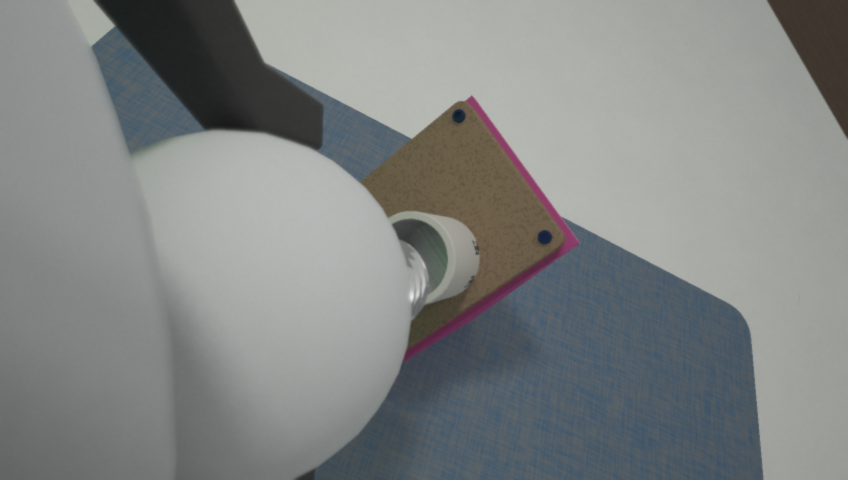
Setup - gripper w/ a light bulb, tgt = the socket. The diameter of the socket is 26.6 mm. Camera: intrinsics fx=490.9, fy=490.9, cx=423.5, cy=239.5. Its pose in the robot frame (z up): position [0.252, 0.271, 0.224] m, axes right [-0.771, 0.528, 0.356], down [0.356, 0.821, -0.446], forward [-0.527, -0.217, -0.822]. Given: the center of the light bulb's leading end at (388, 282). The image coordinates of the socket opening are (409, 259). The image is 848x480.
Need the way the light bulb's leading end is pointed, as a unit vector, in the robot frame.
[-0.76, -0.01, -0.65]
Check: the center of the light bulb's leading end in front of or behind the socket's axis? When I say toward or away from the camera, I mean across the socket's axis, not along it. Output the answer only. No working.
In front
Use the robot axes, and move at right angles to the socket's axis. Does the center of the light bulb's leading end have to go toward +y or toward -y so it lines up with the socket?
-y
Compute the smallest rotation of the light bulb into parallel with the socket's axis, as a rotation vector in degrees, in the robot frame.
[0, 1, 0]
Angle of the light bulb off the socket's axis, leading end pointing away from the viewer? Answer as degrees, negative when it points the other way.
1
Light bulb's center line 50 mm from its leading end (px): (276, 299)
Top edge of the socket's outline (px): (405, 219)
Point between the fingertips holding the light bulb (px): (291, 296)
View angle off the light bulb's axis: 25°
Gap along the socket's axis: 24 mm
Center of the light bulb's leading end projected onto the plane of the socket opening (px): (419, 277)
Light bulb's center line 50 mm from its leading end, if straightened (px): (272, 300)
